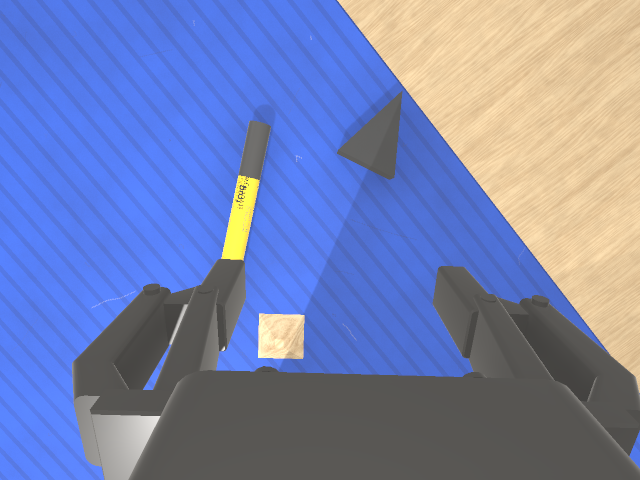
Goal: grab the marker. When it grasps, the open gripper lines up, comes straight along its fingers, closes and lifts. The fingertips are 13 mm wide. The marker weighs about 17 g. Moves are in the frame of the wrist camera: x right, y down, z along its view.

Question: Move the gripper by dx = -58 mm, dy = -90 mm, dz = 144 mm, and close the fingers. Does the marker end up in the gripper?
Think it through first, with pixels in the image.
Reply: Open fingertips: [205, 137] and [297, 141]
Their height above the table: 7 mm
Way in: clear.
The fingers overlap it by 11 mm from their tips.
Width at the pads: 17 mm
Once gripped, the pads press on it head-on.
Weight: about 17 g
Center of mass: [241, 217]
The pads can hold that.
Answer: Yes.

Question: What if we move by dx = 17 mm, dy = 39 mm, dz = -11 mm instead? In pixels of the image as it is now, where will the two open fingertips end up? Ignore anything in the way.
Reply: [290, 402] and [494, 407]

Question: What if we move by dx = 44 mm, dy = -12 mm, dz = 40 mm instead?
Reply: [358, 244] and [504, 249]
